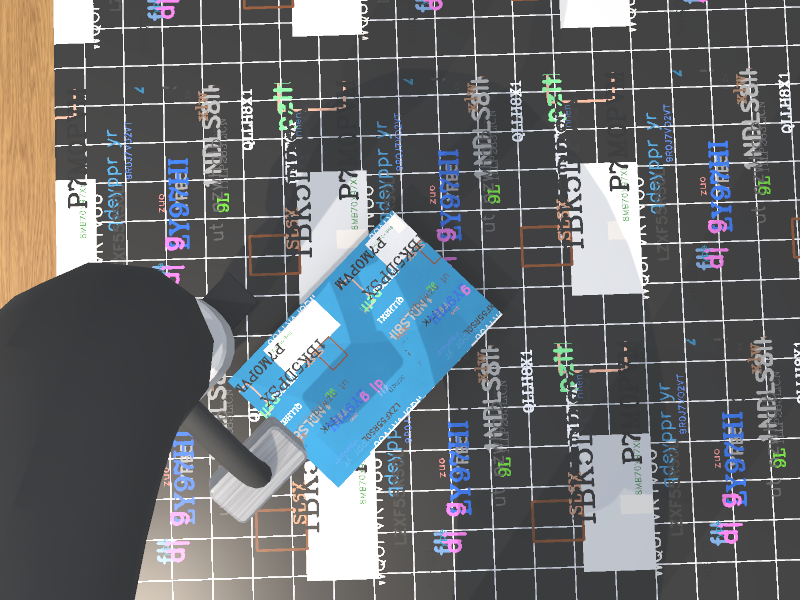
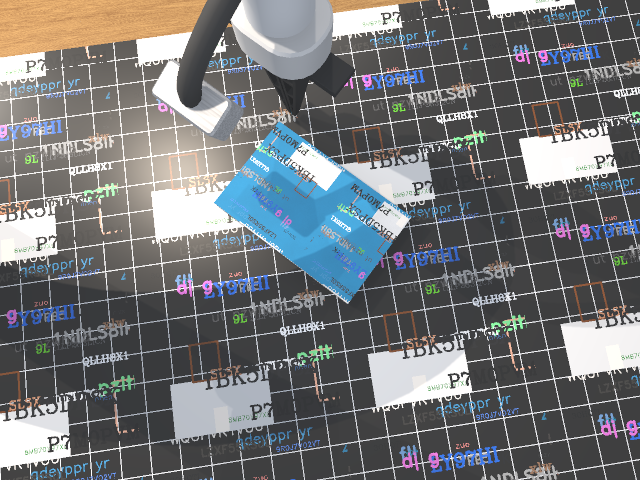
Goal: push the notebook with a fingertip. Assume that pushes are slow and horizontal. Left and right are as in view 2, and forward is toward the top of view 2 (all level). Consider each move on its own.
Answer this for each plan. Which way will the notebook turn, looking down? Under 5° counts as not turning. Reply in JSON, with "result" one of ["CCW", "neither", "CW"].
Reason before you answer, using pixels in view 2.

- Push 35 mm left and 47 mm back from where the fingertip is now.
Center of mass: [312, 211]
Path: [293, 111] to [255, 159]
Looking along the push, its line passes 72 mm right of the center of mass.
Pushing on the right turns it counterclockwise.
Answer: {"result": "CCW"}

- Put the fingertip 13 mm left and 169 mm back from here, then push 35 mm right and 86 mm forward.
Center of mass: [312, 211]
Path: [277, 293] to [316, 197]
Looking along the push, its line passes 1 mm left of the center of mass.
That leaves almost no lever to turn it.
Answer: {"result": "neither"}

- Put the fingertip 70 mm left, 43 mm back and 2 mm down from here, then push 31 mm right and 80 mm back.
Center of mass: [312, 211]
Path: [217, 155] to [248, 241]
Looking along the push, its line passes 64 mm right of the center of mass.
Pushing on the right turns it counterclockwise.
Answer: {"result": "CCW"}

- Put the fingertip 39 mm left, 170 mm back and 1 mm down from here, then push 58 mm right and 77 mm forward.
Center of mass: [312, 211]
Path: [247, 294] to [312, 209]
Looking along the push, its line passes 1 mm left of the center of mass.
That leaves almost no lever to turn it.
Answer: {"result": "neither"}

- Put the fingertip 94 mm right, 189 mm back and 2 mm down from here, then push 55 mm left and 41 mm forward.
Center of mass: [312, 211]
Path: [398, 316] to [335, 269]
Looking along the push, its line passes 29 mm left of the center of mass.
Pushing on the left turns it clockwise.
Answer: {"result": "CW"}

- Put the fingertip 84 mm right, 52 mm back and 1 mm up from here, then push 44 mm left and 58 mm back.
Center of mass: [312, 211]
Path: [383, 165] to [336, 227]
Looking along the push, its line passes 27 mm left of the center of mass.
Pushing on the left turns it clockwise.
Answer: {"result": "CW"}
